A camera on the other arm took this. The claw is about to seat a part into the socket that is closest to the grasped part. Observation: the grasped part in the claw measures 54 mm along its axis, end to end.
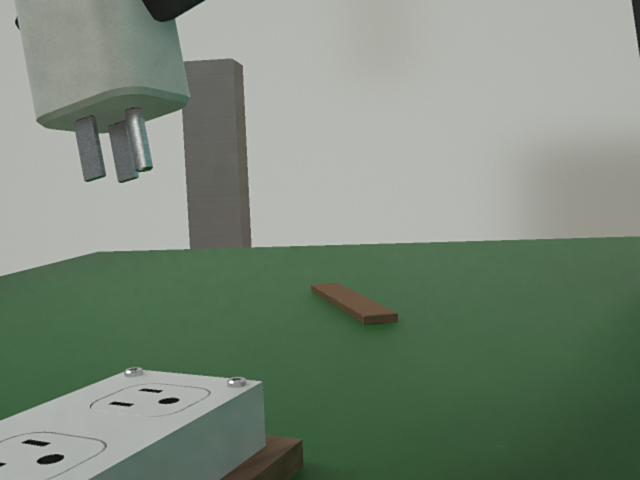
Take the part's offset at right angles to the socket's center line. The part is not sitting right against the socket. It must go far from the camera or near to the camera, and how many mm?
Far from the camera, by 3 mm.
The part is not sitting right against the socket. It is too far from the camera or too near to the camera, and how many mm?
Too near to the camera, by 3 mm.
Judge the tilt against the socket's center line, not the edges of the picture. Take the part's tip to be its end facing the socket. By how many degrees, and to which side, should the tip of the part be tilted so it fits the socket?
7° to the left
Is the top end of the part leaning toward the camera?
No
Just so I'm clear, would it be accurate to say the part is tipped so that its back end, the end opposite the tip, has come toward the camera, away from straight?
No
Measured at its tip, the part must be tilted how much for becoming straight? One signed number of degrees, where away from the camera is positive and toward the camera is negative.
+9°
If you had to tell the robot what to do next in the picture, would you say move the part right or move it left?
I'd say move it right.
